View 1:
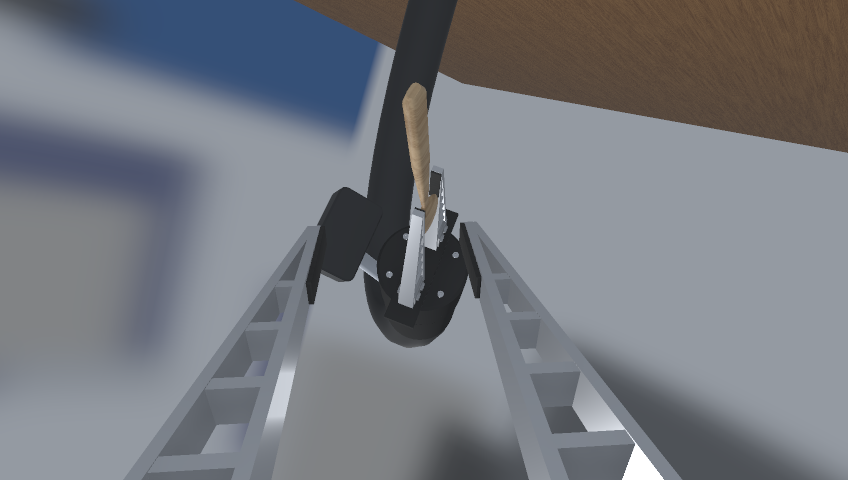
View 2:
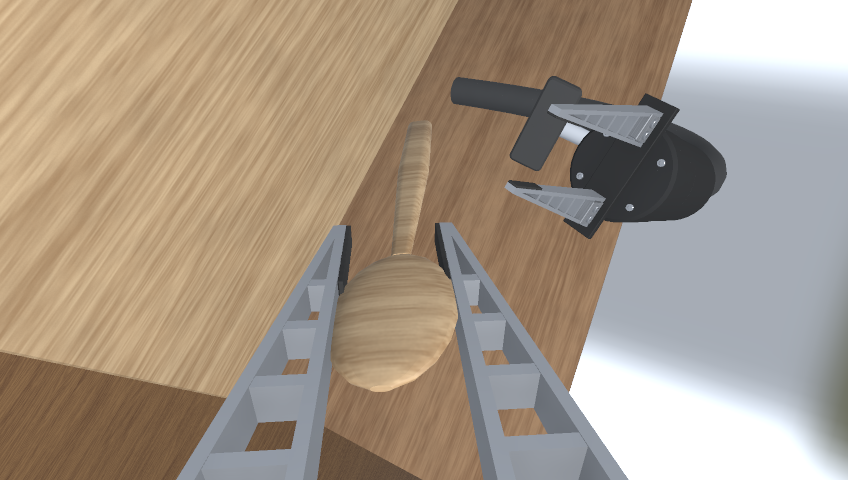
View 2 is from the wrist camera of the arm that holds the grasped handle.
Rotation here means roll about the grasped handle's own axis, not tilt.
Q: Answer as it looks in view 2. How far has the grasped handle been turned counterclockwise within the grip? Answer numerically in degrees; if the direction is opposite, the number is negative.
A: 8.3

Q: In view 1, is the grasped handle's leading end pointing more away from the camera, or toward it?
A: toward

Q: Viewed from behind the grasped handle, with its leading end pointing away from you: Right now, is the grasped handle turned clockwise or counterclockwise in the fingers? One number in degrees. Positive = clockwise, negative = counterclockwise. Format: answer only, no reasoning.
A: -8.3

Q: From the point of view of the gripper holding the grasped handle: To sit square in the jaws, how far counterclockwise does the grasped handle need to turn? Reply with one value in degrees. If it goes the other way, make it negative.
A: -8.3
